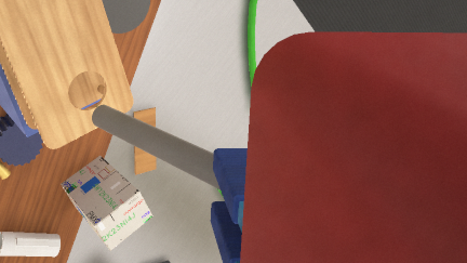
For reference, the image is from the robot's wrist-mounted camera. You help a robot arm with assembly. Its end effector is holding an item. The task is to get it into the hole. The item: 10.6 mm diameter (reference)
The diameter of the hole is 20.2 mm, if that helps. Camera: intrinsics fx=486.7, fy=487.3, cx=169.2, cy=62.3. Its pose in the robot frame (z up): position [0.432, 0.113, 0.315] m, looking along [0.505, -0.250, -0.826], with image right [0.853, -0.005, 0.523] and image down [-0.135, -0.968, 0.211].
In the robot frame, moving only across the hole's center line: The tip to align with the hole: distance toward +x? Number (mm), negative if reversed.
2

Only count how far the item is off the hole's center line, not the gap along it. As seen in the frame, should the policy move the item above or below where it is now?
Above

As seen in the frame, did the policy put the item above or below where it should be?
Below

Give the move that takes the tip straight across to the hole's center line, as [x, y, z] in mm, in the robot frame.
[2.4, 5.7, 0.0]

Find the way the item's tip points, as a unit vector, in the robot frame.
[-0.19, 0.02, -0.98]

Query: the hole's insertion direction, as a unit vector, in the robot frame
[0.00, 0.00, -1.00]

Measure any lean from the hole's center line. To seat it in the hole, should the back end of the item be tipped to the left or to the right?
left

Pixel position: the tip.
[101, 115]

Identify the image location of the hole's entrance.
[87, 90]

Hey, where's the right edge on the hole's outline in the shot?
[106, 87]

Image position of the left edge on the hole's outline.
[68, 94]

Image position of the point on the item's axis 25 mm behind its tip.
[135, 132]

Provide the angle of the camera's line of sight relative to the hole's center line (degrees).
27.4

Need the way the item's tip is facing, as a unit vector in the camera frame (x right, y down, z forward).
[-0.67, -0.20, 0.71]

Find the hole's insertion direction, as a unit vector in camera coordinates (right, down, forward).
[-0.52, -0.21, 0.83]

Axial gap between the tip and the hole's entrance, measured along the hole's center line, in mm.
22 mm

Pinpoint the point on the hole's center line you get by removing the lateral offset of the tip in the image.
[106, 103]

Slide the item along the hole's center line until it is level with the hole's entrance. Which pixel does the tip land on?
[83, 102]

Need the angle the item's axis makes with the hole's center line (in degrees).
10.8
